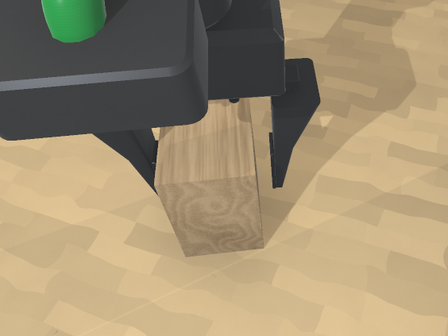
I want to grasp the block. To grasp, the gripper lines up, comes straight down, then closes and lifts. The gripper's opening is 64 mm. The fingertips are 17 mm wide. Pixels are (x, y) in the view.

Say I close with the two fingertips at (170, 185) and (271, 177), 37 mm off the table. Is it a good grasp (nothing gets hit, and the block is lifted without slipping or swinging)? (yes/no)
yes
